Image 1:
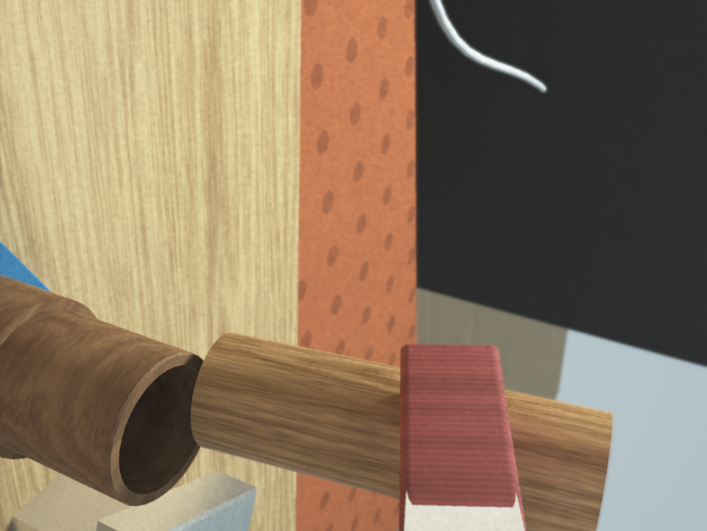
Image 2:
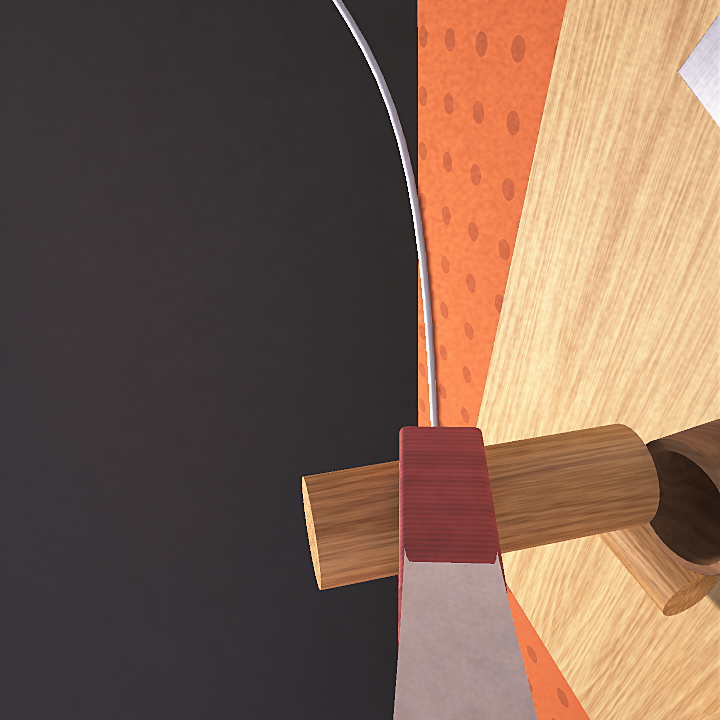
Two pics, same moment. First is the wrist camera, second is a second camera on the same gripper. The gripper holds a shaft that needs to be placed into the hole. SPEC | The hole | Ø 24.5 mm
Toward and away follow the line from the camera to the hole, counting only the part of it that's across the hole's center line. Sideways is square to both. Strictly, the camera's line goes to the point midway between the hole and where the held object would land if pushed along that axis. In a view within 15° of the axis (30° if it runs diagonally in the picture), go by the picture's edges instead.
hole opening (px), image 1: (166, 429)
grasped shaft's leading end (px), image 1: (220, 389)
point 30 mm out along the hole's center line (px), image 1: (306, 487)
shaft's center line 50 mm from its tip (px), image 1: (475, 450)
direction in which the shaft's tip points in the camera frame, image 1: [-0.95, -0.17, 0.28]
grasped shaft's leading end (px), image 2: (626, 473)
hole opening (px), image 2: (680, 507)
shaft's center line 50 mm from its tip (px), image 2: (411, 513)
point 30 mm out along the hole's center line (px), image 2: (560, 552)
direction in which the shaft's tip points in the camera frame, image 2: [0.97, -0.14, 0.18]
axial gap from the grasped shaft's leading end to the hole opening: 0.30 cm
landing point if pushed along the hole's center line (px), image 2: (637, 470)
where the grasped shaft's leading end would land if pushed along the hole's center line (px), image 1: (207, 384)

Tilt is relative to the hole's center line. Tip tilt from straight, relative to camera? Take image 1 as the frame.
6° toward the camera.

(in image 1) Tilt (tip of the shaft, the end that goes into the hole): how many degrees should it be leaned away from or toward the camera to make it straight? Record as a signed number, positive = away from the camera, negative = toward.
6°

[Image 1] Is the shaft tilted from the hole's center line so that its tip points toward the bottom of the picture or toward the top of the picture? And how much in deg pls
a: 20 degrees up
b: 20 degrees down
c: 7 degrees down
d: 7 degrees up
c

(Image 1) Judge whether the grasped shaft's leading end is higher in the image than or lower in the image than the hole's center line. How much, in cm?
higher, 1.03 cm

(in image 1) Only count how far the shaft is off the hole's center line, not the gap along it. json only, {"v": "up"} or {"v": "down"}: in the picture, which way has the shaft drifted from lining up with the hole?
{"v": "up"}

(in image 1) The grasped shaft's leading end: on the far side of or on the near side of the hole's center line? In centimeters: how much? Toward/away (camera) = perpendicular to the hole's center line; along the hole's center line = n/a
far side, 0.73 cm

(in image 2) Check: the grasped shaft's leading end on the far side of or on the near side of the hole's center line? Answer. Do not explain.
far side

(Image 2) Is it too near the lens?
No
